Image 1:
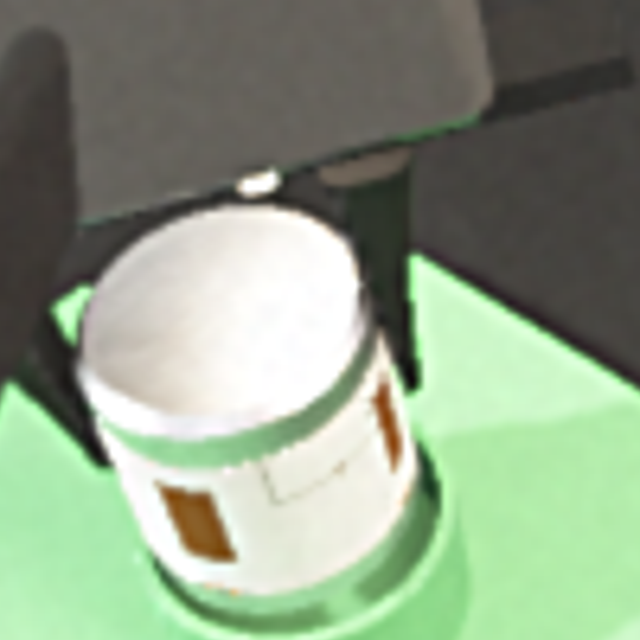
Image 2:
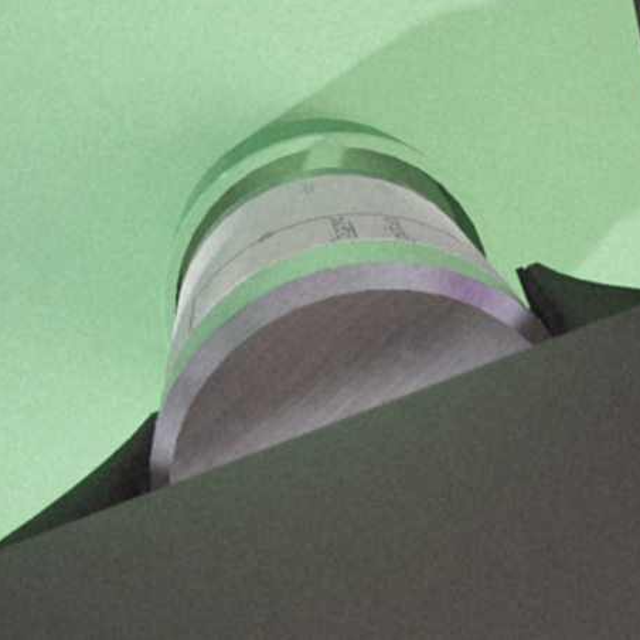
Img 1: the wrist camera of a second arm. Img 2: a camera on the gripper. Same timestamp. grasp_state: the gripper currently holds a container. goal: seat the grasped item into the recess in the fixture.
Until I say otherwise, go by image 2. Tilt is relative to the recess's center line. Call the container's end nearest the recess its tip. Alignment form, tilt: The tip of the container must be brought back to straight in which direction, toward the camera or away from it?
The tip must be brought back 3° away from the camera.

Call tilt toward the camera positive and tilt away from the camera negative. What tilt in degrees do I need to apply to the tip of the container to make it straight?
-3°

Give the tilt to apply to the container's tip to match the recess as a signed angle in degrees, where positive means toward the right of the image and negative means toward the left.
-2°

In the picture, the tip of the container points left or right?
right

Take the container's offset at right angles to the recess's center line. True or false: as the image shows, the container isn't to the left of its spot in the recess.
False

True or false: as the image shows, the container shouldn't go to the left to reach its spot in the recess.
True
